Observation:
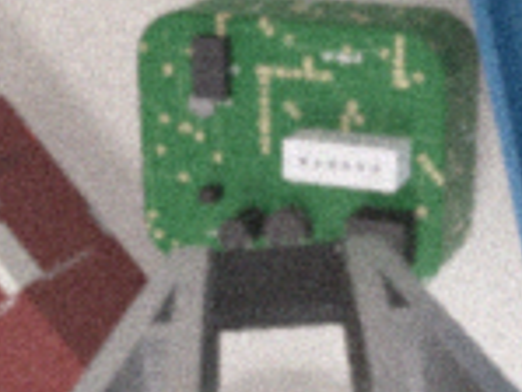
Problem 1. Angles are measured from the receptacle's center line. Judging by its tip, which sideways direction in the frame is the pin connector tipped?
Left
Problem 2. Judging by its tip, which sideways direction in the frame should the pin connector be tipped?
Right
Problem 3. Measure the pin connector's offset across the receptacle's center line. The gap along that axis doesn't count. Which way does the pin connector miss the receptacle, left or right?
right
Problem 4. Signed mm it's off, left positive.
-3.5 mm
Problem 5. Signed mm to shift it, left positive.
3.5 mm
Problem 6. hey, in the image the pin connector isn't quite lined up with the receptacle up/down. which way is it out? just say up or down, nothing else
down
